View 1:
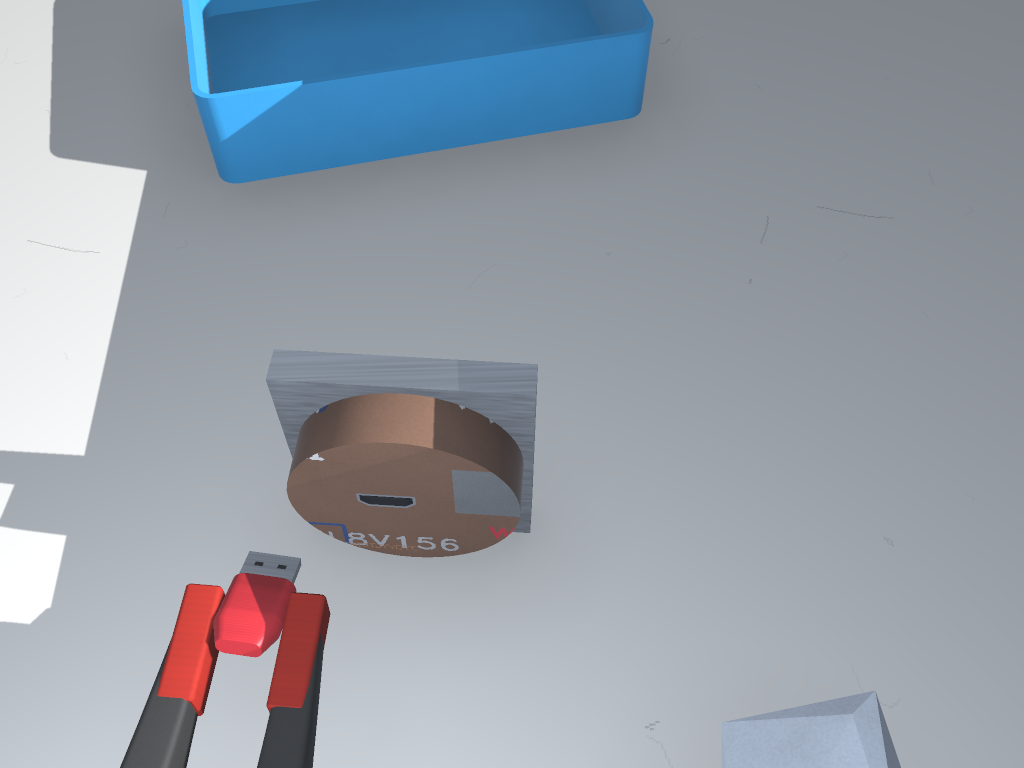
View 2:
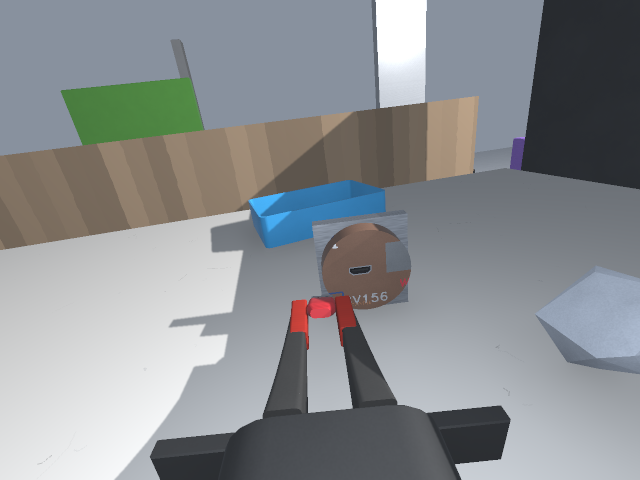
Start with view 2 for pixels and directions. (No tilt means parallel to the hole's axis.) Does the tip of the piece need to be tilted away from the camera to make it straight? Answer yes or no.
no
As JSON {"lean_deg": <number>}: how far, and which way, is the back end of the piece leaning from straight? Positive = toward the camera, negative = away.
{"lean_deg": 19}
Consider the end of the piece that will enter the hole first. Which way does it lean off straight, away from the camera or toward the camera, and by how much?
Away from the camera, 19°
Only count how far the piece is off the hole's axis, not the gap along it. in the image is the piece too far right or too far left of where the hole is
too far left
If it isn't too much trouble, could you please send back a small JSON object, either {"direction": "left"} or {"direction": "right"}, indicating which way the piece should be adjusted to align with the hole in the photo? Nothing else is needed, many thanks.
{"direction": "right"}
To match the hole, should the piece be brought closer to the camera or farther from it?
Closer
